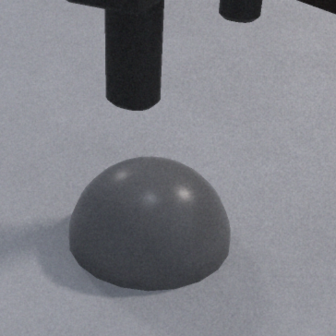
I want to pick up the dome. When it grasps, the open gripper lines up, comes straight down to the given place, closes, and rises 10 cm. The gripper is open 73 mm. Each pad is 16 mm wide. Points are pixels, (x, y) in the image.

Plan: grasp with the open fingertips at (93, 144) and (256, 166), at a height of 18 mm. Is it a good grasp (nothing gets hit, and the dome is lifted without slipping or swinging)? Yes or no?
No
